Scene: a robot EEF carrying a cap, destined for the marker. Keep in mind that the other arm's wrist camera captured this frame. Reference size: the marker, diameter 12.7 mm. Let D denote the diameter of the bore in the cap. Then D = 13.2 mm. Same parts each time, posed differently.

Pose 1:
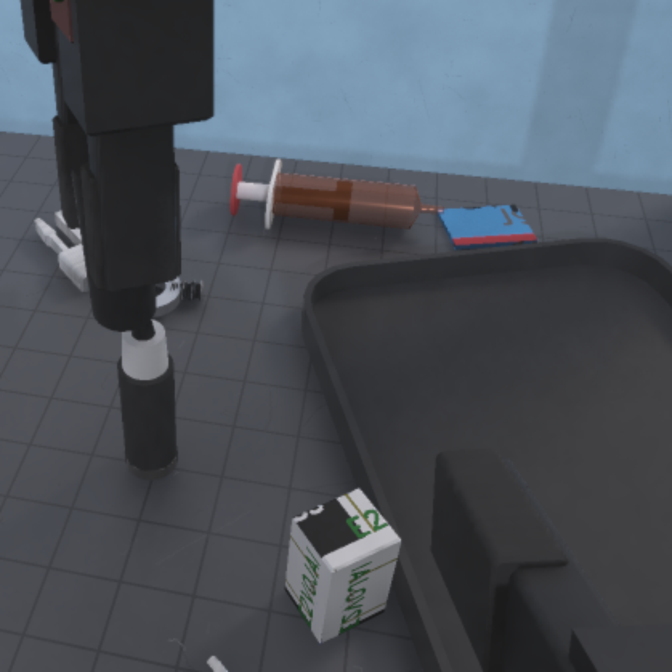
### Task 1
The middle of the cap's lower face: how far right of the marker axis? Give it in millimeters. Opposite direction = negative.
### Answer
-4.4
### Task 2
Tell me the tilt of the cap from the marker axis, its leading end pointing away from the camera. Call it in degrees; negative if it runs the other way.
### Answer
+9
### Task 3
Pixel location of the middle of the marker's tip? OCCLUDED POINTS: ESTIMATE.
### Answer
(141, 311)

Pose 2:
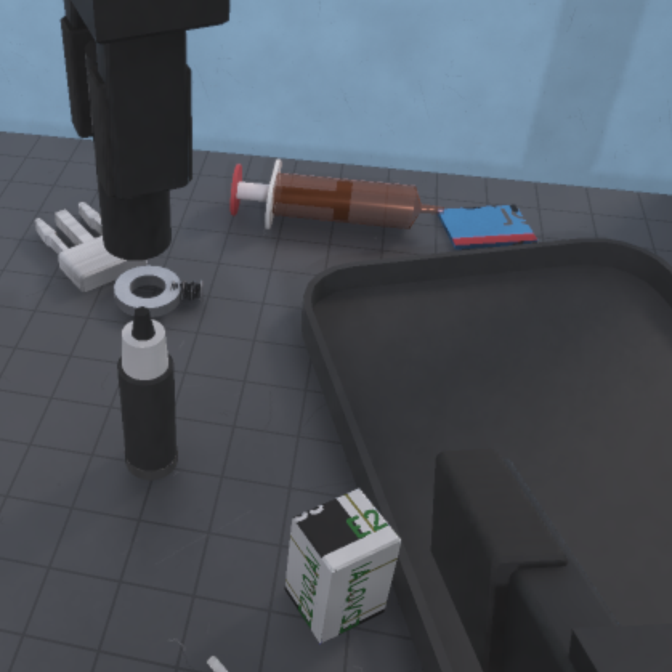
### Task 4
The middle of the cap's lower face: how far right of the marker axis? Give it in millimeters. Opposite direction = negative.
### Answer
0.0
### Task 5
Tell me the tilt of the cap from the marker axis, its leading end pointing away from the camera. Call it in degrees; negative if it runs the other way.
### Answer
0
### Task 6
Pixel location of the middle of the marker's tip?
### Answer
(141, 311)

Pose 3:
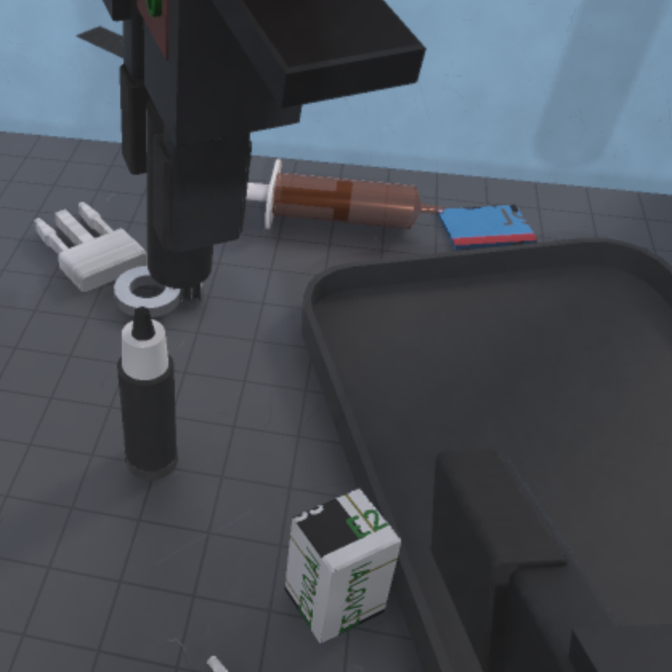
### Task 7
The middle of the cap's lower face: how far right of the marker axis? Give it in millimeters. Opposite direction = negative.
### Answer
+10.1
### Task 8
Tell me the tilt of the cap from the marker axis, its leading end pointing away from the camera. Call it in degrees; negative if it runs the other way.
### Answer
+9
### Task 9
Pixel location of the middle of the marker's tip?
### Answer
(141, 311)

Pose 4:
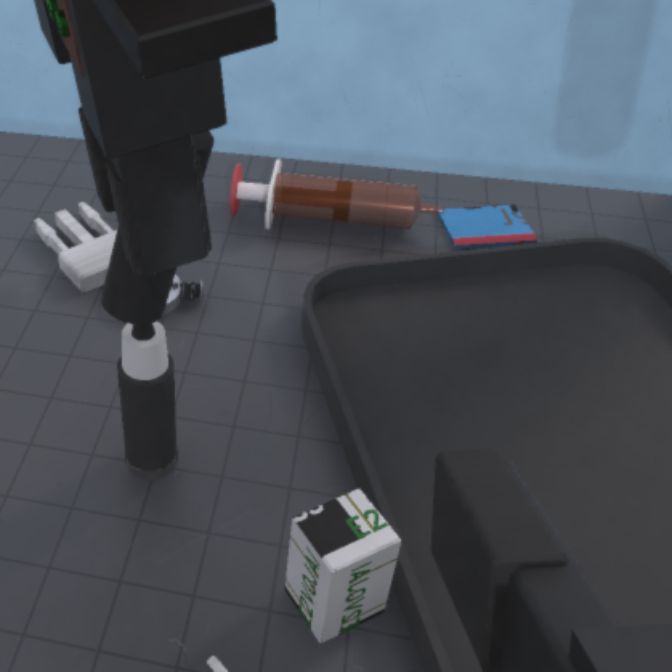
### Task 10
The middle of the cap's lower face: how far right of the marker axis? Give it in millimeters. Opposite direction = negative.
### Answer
-2.4
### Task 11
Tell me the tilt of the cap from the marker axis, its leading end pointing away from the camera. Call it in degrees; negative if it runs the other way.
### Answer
-4
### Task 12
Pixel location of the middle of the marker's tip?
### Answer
(141, 311)

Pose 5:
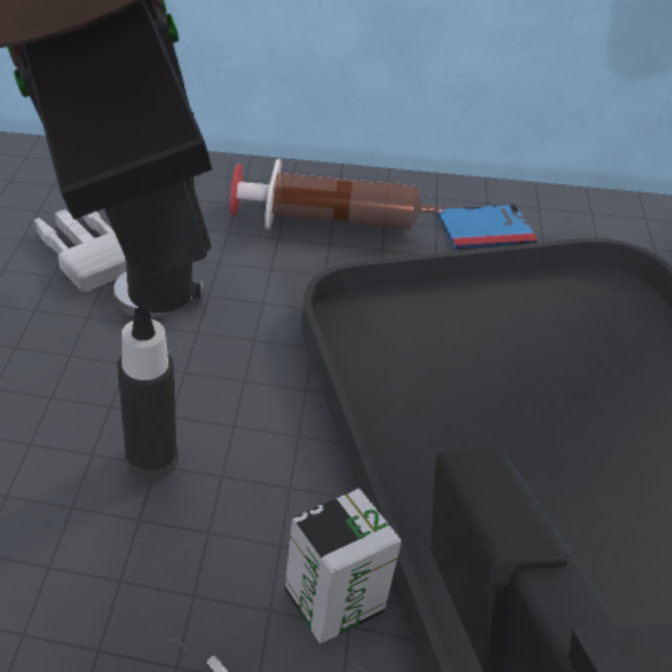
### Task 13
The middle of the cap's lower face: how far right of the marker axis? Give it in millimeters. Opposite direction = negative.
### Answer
+5.0
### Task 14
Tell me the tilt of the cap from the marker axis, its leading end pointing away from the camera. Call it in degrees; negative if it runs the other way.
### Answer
+3
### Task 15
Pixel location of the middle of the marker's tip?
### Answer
(141, 311)
